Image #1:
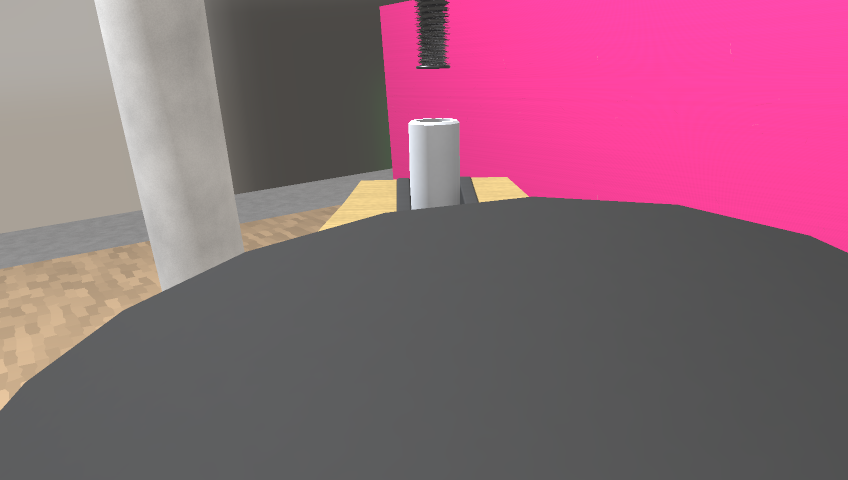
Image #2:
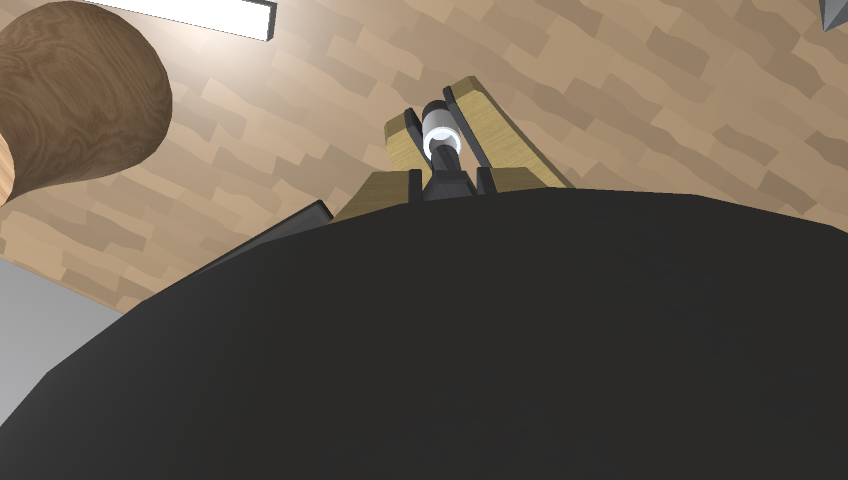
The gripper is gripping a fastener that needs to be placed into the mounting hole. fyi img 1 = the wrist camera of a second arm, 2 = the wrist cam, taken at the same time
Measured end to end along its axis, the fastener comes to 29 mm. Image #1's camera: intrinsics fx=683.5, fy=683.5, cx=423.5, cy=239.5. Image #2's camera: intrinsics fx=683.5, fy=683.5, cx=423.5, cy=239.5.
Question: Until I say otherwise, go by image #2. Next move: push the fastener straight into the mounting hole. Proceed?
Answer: Yes. It's lined up and straight, so guide it straight in.
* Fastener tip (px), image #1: (433, 68)
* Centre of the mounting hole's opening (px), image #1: (433, 120)
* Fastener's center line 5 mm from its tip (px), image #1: (432, 37)
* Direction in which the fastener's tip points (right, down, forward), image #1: [0.02, 0.97, 0.26]
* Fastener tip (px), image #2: (444, 157)
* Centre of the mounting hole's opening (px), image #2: (442, 146)
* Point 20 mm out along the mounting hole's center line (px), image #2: (447, 174)
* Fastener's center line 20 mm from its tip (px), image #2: (449, 189)
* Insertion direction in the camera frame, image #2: [-0.02, -0.40, 0.91]
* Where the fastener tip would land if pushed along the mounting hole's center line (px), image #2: (442, 146)
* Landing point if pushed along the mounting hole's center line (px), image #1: (433, 120)
